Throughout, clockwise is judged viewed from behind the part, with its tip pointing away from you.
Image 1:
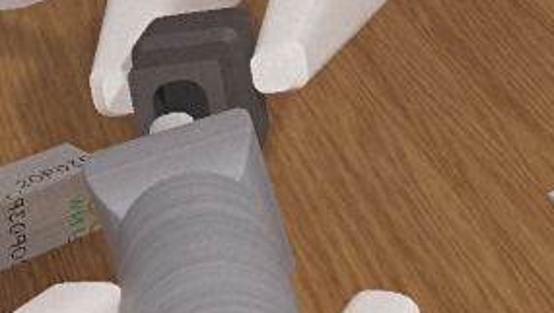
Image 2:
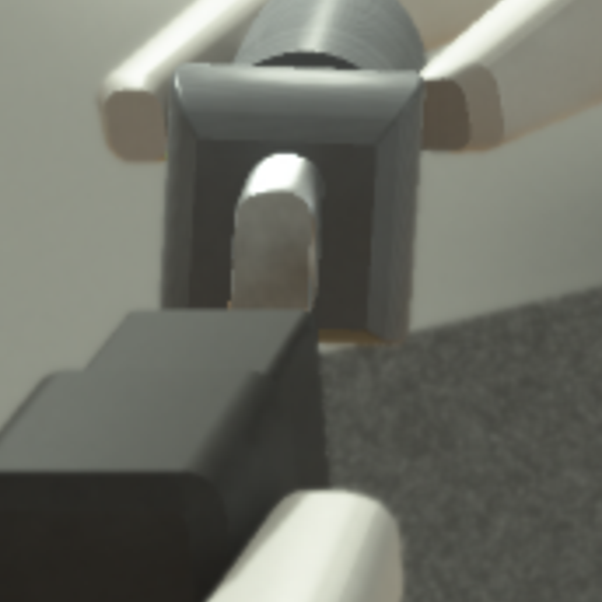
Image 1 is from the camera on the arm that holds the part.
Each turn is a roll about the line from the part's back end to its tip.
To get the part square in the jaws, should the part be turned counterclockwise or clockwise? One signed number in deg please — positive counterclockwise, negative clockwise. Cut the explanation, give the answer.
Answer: -11
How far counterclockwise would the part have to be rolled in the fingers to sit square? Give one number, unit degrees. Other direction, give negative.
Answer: -11
